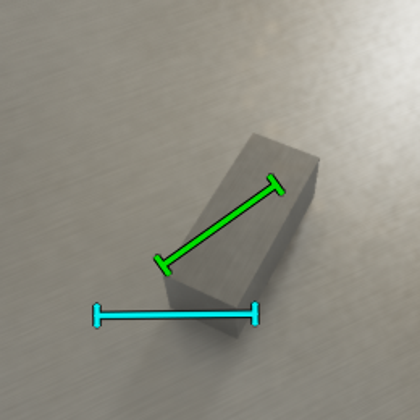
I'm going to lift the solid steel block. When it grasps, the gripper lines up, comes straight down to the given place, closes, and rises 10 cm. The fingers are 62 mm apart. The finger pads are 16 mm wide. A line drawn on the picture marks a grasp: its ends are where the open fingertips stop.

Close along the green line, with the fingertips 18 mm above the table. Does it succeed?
No
